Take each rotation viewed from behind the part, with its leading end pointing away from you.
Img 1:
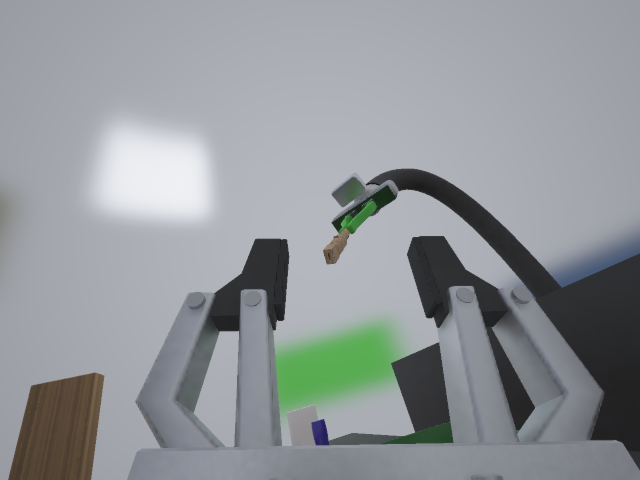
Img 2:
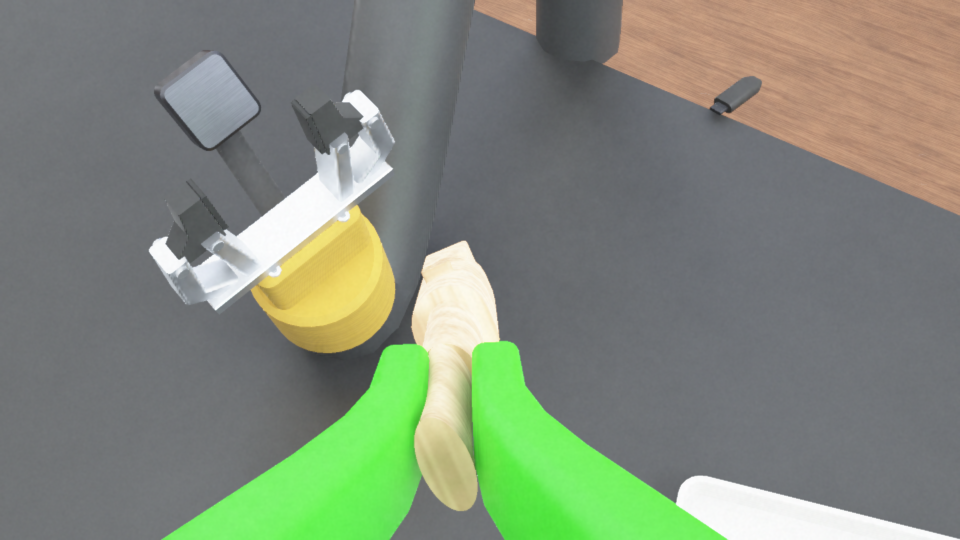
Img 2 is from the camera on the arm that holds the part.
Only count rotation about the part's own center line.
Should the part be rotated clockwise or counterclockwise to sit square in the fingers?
Clockwise

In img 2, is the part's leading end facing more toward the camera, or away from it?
Away
